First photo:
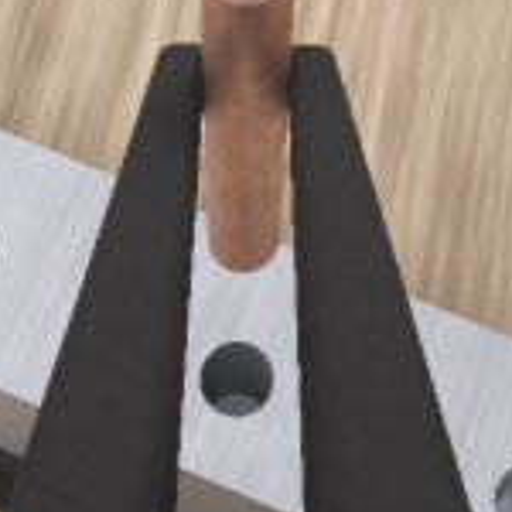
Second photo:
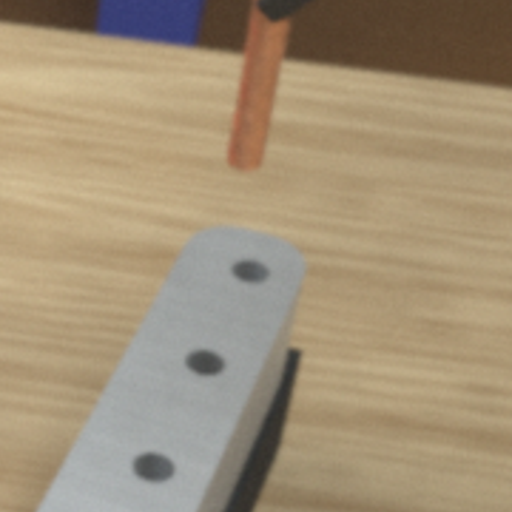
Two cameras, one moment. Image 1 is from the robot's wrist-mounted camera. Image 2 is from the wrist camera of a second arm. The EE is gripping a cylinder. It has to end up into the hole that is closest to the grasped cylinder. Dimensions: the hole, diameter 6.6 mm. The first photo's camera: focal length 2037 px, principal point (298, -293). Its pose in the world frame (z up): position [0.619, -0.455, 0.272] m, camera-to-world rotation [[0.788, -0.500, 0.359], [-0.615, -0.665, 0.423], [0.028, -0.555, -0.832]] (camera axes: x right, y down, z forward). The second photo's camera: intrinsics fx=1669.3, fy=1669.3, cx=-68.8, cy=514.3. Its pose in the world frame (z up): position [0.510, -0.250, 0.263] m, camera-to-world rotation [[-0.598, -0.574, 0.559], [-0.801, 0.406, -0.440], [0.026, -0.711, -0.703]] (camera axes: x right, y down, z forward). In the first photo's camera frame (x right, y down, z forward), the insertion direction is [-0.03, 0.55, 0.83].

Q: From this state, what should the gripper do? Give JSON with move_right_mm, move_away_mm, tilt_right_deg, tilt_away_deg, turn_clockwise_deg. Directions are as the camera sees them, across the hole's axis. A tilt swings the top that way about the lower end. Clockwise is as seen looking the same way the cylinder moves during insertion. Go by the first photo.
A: {"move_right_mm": -0.4, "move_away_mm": 0.4, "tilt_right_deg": 0, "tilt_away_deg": 0, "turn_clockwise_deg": 0}
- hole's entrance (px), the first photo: (236, 379)
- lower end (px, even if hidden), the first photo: (243, 239)
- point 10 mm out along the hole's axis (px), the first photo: (237, 345)
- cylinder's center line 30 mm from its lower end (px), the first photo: (246, 72)
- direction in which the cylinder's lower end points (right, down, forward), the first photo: [-0.03, 0.55, 0.83]
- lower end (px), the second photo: (243, 163)
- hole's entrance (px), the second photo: (205, 362)
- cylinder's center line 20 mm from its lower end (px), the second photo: (266, 40)
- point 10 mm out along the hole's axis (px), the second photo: (214, 314)
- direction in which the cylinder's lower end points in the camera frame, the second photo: [-0.03, 0.71, 0.70]
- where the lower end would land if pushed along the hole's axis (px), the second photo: (207, 361)
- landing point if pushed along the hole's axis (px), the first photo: (241, 384)
